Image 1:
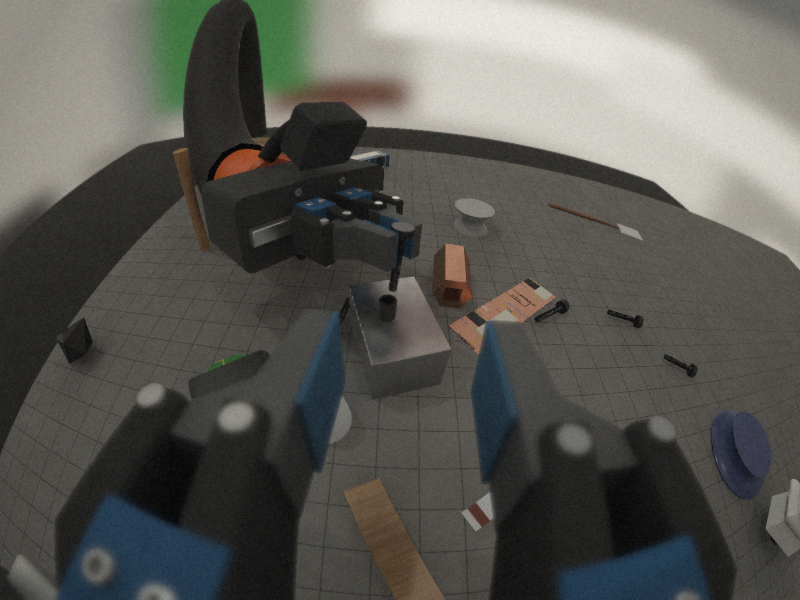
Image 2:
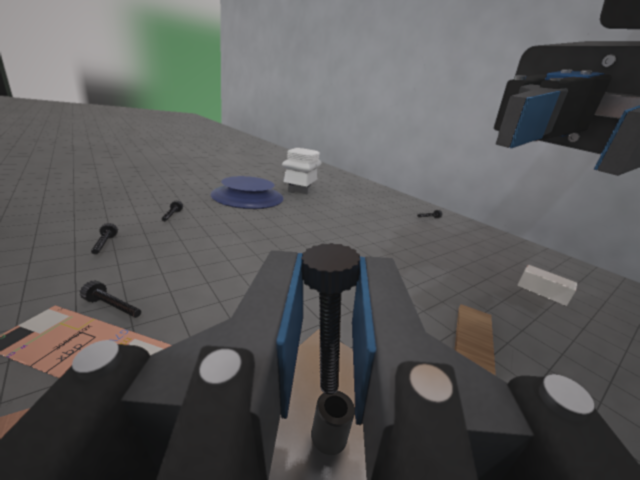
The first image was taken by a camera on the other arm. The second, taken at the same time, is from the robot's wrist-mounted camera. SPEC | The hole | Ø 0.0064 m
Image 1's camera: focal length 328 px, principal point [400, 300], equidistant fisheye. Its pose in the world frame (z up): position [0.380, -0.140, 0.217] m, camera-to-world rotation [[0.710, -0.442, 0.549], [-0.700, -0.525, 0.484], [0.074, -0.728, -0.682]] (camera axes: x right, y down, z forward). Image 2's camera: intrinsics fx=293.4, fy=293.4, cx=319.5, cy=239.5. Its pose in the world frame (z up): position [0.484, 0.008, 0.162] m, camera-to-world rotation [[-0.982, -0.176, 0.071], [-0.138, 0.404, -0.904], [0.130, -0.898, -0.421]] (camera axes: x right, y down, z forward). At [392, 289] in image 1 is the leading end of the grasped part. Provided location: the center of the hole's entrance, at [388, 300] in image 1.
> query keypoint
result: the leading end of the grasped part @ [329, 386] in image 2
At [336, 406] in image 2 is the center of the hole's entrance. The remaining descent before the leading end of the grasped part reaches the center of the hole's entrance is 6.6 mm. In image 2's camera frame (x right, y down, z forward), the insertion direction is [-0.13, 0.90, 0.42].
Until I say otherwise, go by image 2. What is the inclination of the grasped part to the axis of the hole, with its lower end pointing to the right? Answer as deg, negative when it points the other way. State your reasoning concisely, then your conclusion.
Lower end at [329, 386]
30 mm back along its center line: [330, 291]
If it were straight, that would be at [349, 291]
The difference has a component of 18.2 px to the left
At about 4.65 px/mm, that's 18.2 / 4.65 = 3.9 mm
Its back end leans asin(3.9 / 30) = 7° that way, so its lower end points to the right
Answer: 7
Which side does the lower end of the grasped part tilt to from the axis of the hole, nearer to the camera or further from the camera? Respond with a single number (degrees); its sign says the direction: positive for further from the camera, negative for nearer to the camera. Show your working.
Lower end at [329, 386]
30 mm back along its center line: [330, 291]
If it were straight, that would be at [349, 291]
The difference has a component of 3.1 px nearer to the camera
At about 2.63 px/mm, that's 3.1 / 2.63 = 1.2 mm
Its back end leans asin(1.2 / 30) = 2° that way, so its lower end points further from the camera
Answer: 2
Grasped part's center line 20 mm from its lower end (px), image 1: [397, 258]
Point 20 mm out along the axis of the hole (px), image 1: [390, 272]
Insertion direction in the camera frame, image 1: [-0.07, 0.73, 0.68]
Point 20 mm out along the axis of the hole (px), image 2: [348, 351]
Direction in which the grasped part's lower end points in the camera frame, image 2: [0.01, 0.90, 0.43]
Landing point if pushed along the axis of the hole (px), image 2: [325, 403]
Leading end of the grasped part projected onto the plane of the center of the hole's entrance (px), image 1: [391, 298]
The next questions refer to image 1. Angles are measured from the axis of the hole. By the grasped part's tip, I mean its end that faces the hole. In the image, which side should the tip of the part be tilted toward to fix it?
Right
